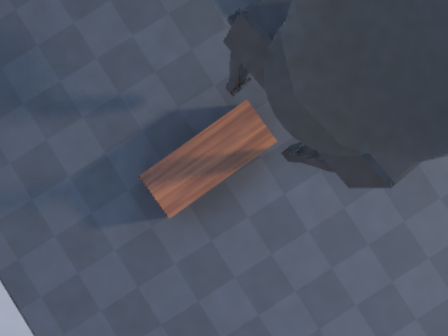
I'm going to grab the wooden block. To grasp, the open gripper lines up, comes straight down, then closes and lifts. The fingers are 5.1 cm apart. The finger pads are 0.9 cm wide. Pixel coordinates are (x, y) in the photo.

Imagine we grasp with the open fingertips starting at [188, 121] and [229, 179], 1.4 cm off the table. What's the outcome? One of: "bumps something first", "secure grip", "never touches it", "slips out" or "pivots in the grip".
secure grip
